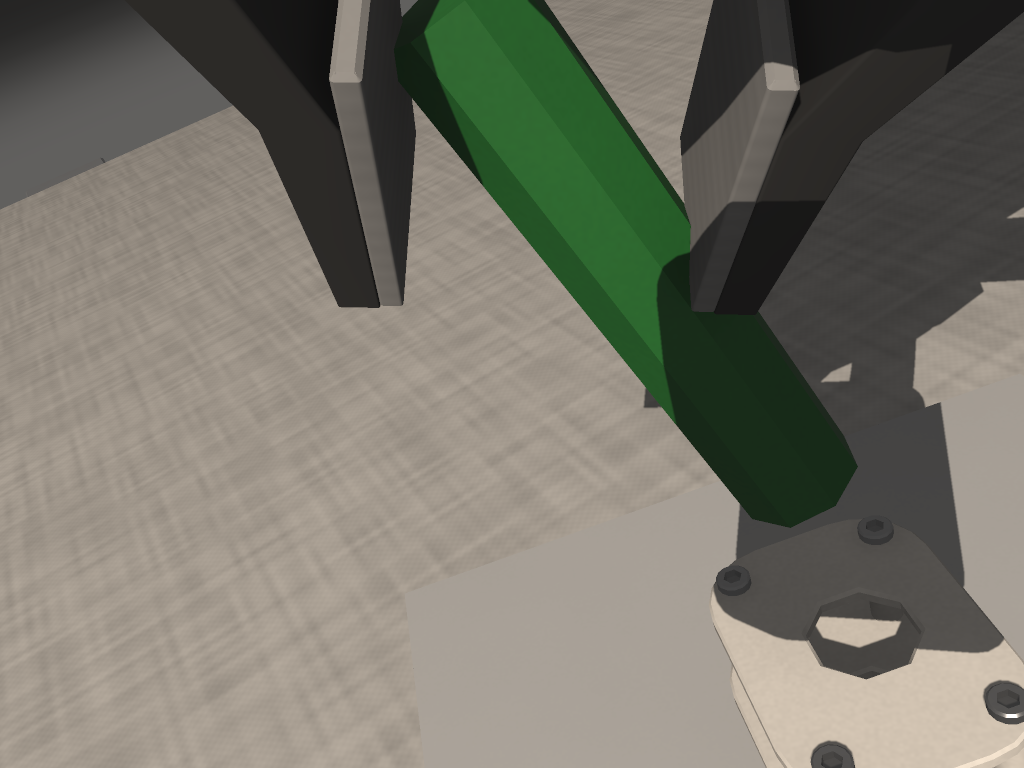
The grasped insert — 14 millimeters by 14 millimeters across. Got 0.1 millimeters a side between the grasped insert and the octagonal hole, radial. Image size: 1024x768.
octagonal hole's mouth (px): (862, 631)
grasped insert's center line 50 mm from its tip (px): (567, 167)
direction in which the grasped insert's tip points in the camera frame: [0.59, 0.65, 0.48]
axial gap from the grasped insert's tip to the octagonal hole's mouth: 32 mm
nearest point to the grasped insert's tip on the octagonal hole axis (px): (833, 458)
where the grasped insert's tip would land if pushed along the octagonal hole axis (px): (831, 648)
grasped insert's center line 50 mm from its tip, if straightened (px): (722, 85)
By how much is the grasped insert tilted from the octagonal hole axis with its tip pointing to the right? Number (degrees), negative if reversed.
18.5
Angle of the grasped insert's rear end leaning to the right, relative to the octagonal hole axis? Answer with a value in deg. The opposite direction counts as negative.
-18.5
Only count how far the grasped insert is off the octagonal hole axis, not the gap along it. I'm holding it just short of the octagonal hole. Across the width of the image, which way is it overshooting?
To the left.
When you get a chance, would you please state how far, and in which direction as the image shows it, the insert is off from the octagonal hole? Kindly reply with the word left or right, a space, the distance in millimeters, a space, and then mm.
left 5 mm
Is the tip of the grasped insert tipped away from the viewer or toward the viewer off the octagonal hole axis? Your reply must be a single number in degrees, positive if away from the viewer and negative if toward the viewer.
5.1
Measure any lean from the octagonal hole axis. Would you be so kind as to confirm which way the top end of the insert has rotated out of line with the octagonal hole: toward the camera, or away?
Toward
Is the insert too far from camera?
No
